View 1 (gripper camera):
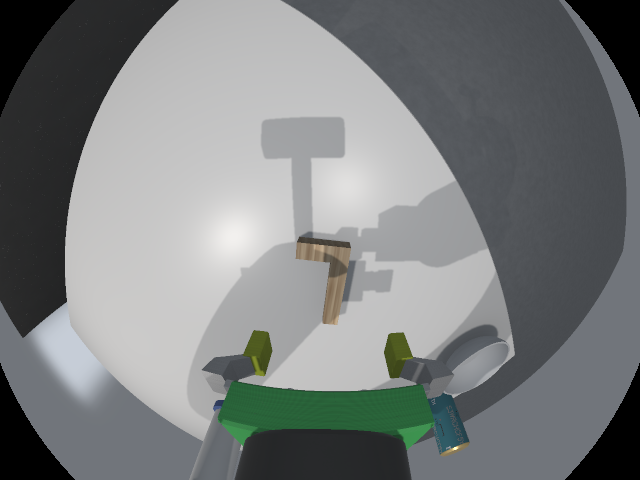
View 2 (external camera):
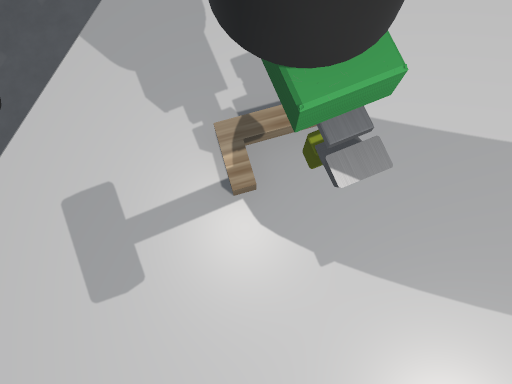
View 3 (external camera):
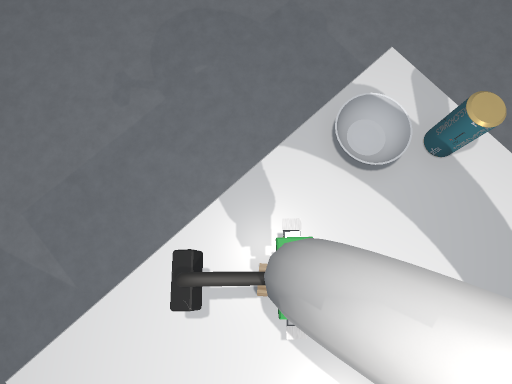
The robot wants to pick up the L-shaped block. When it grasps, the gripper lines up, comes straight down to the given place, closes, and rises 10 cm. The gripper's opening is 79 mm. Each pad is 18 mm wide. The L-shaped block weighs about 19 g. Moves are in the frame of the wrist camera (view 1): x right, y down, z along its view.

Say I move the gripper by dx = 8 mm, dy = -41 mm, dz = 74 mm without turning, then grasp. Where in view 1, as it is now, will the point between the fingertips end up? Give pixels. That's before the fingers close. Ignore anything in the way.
(334, 269)

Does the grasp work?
Yes

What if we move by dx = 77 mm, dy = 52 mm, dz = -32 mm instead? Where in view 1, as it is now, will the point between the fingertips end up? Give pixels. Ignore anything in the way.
(437, 413)

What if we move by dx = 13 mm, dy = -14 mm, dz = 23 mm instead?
(344, 314)
